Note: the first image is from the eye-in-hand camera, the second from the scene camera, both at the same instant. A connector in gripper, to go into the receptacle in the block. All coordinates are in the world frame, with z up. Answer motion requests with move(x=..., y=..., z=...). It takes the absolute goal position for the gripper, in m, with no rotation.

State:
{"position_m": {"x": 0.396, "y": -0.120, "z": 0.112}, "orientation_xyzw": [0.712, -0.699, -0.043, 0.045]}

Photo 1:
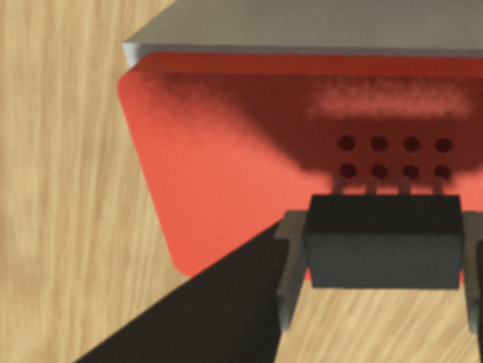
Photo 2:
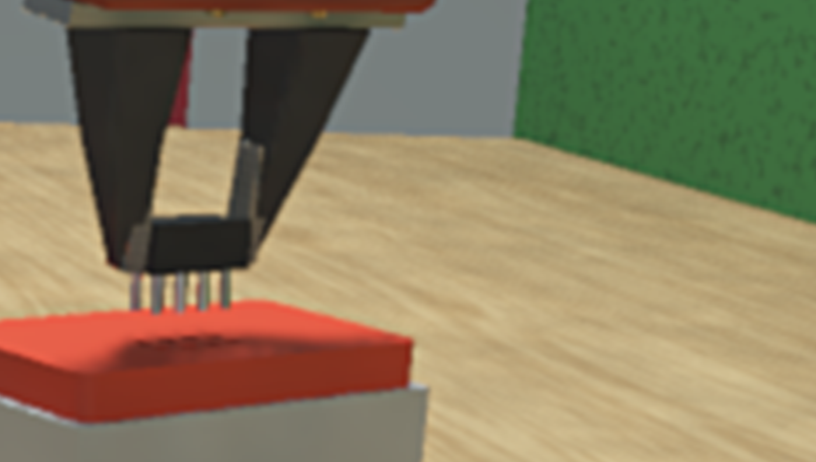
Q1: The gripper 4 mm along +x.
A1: move(x=0.400, y=-0.120, z=0.112)
